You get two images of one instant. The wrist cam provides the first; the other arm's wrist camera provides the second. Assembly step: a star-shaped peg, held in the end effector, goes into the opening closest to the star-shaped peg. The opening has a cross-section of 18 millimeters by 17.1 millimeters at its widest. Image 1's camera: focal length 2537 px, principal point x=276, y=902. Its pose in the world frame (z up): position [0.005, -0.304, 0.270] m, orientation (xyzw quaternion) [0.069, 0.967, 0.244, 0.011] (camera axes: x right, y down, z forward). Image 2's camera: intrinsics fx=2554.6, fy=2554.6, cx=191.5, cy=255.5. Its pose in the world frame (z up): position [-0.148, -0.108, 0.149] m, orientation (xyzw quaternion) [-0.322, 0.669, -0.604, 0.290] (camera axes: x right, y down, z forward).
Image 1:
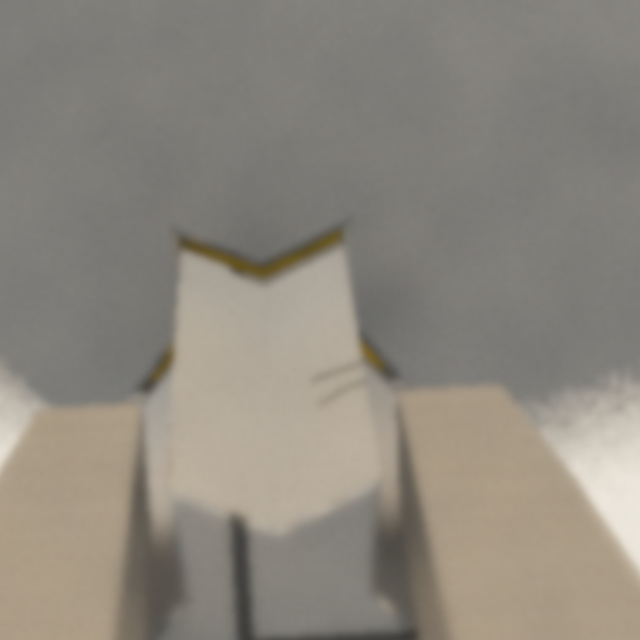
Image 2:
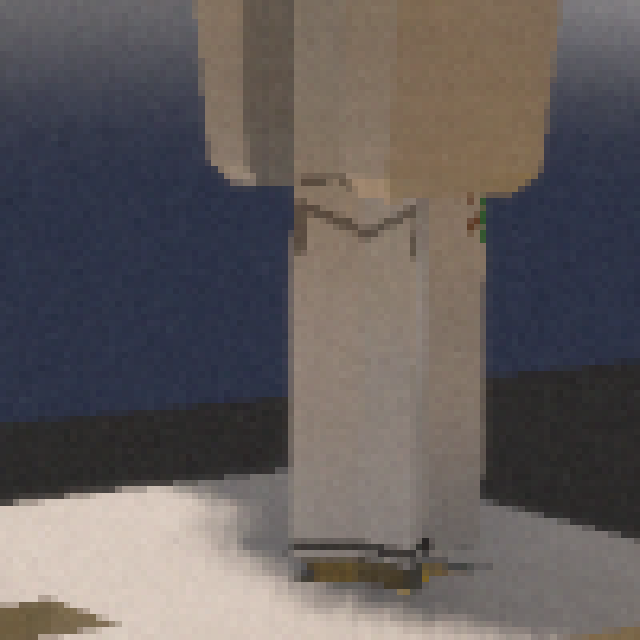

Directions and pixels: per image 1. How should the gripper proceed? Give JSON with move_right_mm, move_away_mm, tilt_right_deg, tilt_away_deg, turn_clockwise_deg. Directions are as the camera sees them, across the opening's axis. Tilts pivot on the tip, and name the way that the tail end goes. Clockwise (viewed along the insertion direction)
{"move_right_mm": 0.0, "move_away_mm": 0.0, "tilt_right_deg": 0, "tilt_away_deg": 0, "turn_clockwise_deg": 0}
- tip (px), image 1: x=267, y=352
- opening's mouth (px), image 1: x=266, y=345
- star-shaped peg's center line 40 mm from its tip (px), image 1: x=277, y=562
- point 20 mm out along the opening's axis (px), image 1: x=270, y=437
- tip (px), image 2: x=375, y=548
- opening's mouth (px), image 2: x=375, y=566
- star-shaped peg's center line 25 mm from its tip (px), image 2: x=378, y=259
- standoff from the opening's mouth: 1.6 mm
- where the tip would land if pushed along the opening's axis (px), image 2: x=375, y=566
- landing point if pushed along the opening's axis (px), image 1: x=266, y=345
